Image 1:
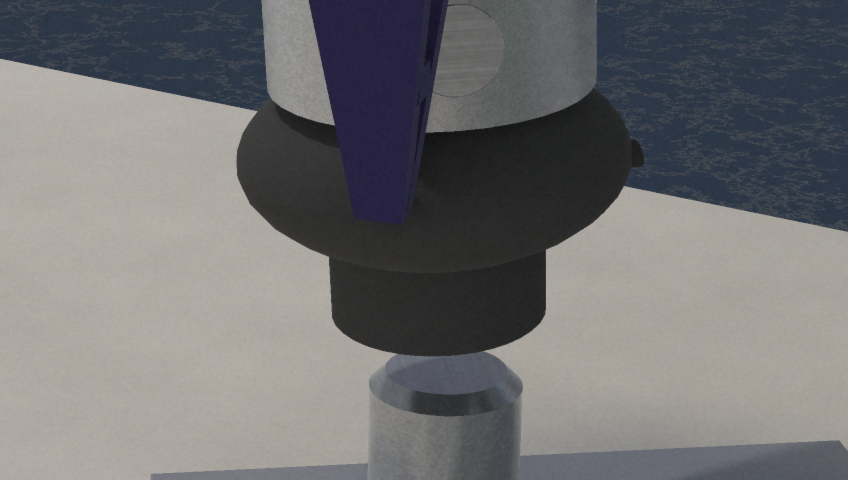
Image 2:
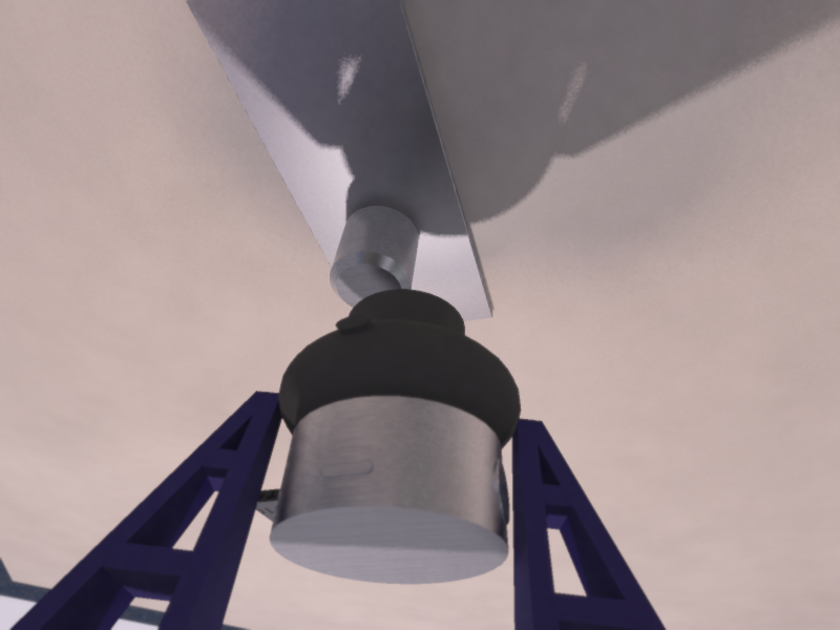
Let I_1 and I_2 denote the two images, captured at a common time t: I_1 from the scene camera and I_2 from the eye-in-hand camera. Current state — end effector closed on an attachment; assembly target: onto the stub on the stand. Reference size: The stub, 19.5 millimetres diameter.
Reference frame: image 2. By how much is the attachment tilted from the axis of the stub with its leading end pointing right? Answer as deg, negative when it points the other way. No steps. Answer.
-3
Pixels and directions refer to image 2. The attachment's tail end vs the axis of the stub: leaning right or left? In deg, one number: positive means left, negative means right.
-3
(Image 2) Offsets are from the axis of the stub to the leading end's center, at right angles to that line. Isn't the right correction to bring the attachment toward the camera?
No
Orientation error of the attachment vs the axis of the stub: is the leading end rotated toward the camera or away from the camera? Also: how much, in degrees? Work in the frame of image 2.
Toward, 2 degrees
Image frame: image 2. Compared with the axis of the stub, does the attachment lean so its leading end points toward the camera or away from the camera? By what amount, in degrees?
Toward, 2 degrees
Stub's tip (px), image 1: (446, 369)
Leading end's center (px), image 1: (438, 310)
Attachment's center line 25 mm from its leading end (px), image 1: (432, 111)
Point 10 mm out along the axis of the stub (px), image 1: (448, 295)
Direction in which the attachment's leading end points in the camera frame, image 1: [0.03, 0.93, 0.37]
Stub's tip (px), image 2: (369, 289)
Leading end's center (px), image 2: (405, 329)
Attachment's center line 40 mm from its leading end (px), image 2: (391, 515)
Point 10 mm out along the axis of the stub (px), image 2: (361, 320)
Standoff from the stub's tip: 11.9 mm
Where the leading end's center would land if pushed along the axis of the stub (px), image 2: (411, 291)
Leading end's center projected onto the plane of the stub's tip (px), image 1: (436, 401)
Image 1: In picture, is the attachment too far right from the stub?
No
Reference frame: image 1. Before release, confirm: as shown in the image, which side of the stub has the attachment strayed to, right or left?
Left
